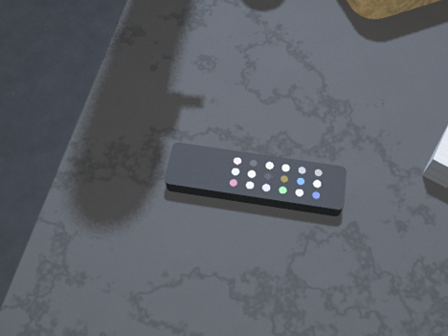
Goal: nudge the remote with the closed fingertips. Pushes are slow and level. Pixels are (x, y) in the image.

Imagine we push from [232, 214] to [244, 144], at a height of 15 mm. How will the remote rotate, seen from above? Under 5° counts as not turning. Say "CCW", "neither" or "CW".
CW

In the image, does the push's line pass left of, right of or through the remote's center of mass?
Left of it

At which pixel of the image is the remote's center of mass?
[255, 178]
